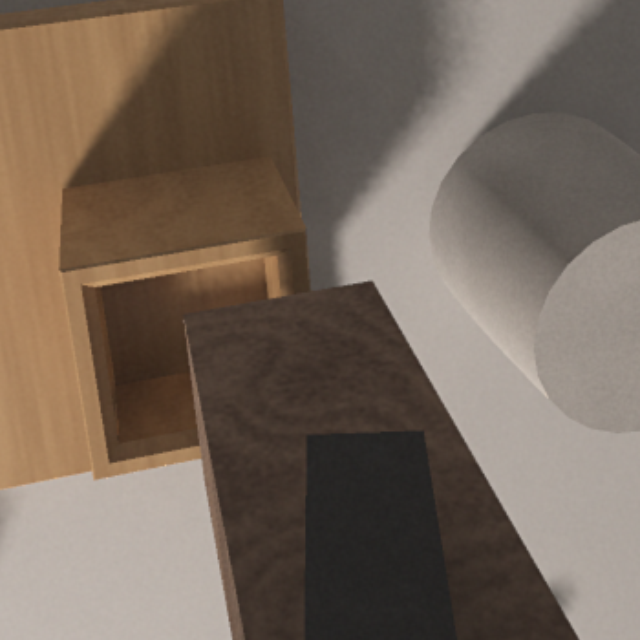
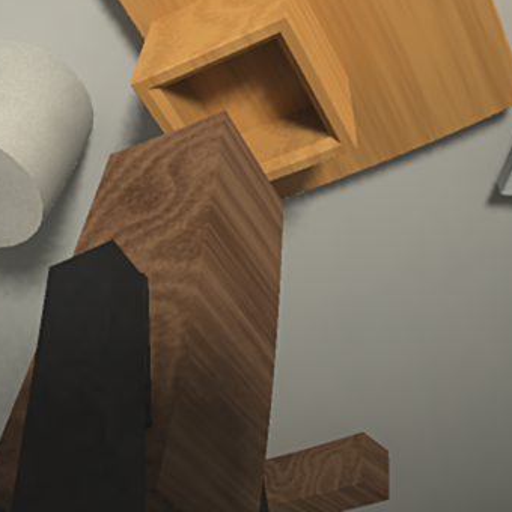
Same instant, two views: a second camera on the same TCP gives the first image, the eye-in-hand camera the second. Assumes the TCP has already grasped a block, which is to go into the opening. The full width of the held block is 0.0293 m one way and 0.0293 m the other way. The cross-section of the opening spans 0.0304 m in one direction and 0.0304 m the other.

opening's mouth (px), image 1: [198, 357]
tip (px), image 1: [286, 379]
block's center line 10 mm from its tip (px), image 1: [301, 421]
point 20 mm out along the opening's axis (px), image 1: [214, 436]
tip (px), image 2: [197, 180]
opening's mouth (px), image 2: [246, 118]
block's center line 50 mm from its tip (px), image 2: [160, 362]
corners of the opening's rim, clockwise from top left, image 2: [158, 93], [276, 42], [330, 141], [218, 183]
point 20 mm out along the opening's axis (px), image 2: [240, 173]
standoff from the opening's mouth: 1.35 cm
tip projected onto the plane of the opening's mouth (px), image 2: [204, 143]
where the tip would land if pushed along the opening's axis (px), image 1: [270, 331]

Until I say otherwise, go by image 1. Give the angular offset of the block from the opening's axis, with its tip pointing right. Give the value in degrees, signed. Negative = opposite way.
0

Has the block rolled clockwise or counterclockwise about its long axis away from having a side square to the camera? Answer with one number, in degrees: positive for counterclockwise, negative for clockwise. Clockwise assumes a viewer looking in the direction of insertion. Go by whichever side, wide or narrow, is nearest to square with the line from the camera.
-11
